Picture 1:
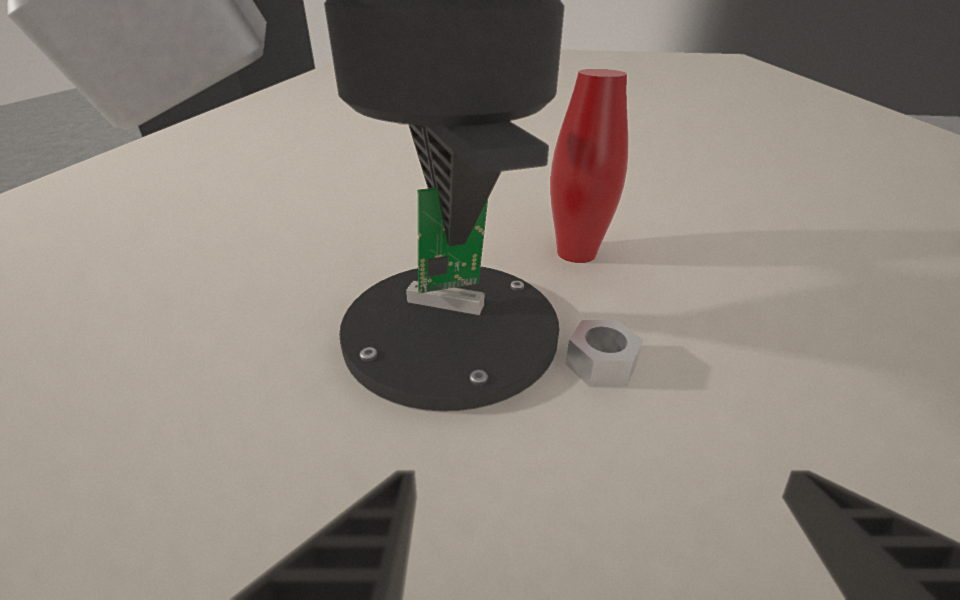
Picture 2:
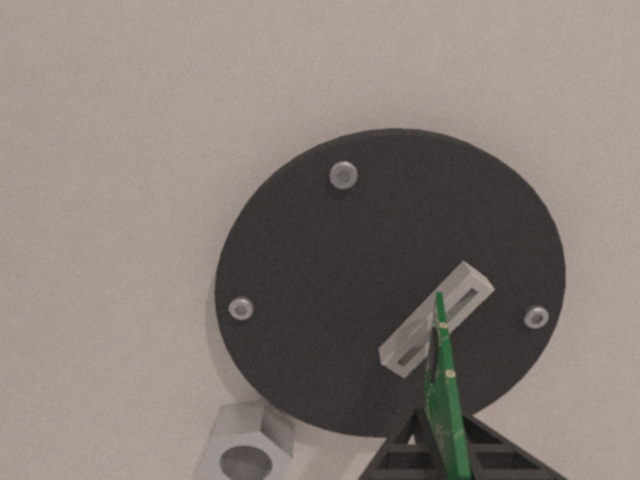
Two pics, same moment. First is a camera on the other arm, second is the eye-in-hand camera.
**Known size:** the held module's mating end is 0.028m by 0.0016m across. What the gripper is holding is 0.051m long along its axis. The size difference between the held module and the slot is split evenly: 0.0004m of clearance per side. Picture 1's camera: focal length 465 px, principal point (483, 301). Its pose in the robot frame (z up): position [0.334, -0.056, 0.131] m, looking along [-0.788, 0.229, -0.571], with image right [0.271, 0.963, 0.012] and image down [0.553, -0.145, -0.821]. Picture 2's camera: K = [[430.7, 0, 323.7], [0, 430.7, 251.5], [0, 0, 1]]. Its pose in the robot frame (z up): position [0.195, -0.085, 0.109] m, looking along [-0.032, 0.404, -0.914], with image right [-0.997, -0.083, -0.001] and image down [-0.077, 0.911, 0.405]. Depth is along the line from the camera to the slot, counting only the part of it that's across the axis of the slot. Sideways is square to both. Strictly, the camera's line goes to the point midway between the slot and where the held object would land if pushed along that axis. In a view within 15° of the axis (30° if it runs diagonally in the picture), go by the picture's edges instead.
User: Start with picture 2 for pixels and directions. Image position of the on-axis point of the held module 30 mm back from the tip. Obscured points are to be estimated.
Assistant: (441, 431)
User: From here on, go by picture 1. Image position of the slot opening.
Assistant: (445, 290)
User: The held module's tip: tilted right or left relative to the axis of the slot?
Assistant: Left
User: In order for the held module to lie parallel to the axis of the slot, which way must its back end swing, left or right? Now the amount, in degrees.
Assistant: Left, 4°
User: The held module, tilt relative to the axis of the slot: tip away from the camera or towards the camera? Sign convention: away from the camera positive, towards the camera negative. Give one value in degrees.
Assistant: 9
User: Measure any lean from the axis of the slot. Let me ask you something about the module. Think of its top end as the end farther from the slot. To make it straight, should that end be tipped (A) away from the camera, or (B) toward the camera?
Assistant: A
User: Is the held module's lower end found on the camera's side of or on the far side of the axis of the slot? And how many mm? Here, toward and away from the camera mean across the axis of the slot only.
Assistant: Camera's side, 1 mm
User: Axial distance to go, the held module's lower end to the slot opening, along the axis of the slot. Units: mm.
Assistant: 2 mm
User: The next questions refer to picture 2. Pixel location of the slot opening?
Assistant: (436, 329)
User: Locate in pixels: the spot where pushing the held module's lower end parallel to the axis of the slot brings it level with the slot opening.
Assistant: (430, 333)
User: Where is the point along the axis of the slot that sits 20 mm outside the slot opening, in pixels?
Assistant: (457, 381)
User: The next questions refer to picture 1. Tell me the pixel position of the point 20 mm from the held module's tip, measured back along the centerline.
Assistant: (450, 252)
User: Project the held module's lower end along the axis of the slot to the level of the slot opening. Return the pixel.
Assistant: (449, 291)
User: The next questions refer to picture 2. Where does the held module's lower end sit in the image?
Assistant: (432, 338)
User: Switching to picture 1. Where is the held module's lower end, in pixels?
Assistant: (448, 287)
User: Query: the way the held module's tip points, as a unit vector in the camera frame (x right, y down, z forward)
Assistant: [-0.09, 0.72, 0.68]
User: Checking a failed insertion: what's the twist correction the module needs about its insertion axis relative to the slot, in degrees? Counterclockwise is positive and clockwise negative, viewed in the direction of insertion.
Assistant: -36°
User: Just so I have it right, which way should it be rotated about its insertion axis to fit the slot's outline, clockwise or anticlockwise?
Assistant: Clockwise
